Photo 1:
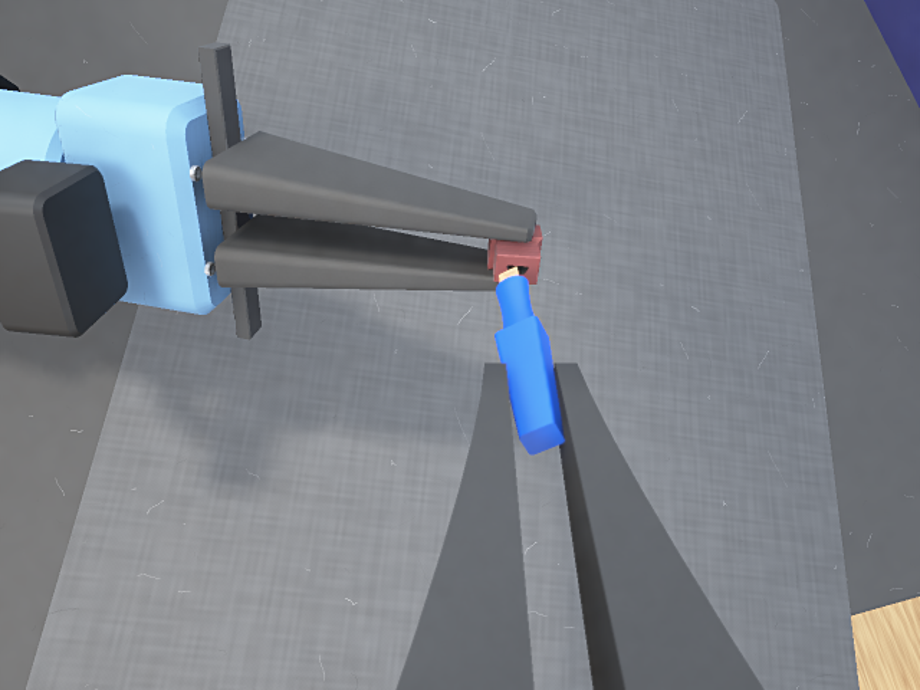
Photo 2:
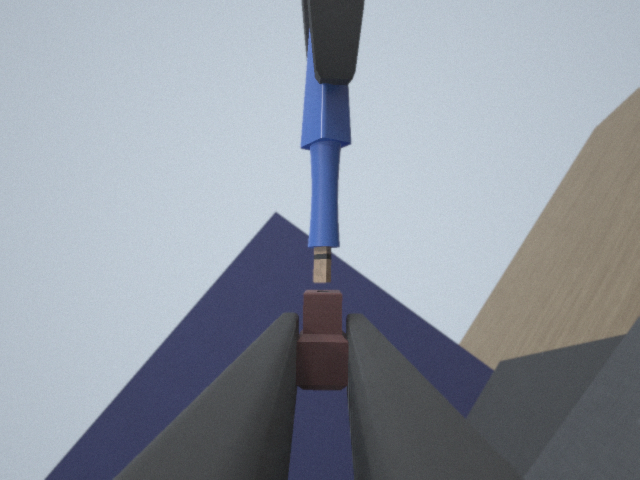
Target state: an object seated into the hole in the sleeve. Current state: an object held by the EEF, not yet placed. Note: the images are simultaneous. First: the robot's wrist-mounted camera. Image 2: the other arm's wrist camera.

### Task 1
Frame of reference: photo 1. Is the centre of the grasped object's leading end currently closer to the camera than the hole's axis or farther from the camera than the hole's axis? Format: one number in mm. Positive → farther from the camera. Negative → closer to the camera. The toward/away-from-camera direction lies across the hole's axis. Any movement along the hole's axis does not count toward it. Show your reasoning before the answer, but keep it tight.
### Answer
Photo 1: leading end at [509, 273], hole at [517, 270]
Photo 2: leading end at [323, 282], hole at [322, 291]
Let g be the gap along the axis, d the offset away from photo 1's camera, and s the offset to the right in photo 1
s ≈ -2.6 mm
In photo 1 it looks 0.6 mm out along the axis: 0.46 g + 0.89 d + 0.01 s = 0.6
In photo 2 it looks 2.3 mm out along the axis: 1.0 g + 0.01 d + 0.05 s = 2.3
Solving: g = 2.4 mm, d = -0.6 mm
Final answer: -0.6
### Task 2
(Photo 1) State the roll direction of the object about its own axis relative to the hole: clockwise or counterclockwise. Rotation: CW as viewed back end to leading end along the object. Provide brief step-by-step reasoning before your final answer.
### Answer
Across its leading end, its midline runs from [500, 277] to [518, 269]
Matched to the hole, that would run from [499, 272] to [519, 273]
So it's rolled about 32° counterclockwise
Final answer: Counterclockwise
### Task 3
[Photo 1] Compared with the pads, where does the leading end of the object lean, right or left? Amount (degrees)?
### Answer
Left, 3°
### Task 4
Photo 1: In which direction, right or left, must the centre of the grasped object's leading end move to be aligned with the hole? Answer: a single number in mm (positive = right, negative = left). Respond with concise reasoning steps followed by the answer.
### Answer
Leading end at [509, 273], hole at [517, 270]
Gap along the axis ≈ 2.4 mm
Pushed straight in, it lands at [508, 269]
Its miss has a component of 8.4 px left
Scale that way ≈ 3.2 px/mm
Offset = 8.4 / 3.2 = 2.6 mm
Final answer: 2.6
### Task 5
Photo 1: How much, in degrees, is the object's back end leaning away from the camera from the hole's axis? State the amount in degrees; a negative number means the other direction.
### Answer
1
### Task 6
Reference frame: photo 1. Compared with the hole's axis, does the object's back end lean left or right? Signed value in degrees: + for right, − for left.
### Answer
2
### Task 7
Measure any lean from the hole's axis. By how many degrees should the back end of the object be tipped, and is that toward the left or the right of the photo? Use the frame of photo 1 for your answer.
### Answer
2°, toward the left.
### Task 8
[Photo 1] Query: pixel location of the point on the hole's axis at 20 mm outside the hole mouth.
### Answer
[521, 301]
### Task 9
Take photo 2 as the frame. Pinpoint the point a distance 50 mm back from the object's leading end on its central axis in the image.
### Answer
[326, 97]
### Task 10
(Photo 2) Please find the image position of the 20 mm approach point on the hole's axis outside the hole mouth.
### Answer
[323, 216]
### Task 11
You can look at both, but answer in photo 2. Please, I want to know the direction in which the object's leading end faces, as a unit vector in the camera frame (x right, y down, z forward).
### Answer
[-0.02, 0.99, -0.11]
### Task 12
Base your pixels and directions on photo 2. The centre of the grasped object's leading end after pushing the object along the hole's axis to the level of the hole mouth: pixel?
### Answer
[323, 291]
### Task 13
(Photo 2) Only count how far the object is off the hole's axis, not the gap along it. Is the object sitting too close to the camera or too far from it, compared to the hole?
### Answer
Too close
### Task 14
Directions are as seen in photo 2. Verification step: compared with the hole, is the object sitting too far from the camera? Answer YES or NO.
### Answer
NO
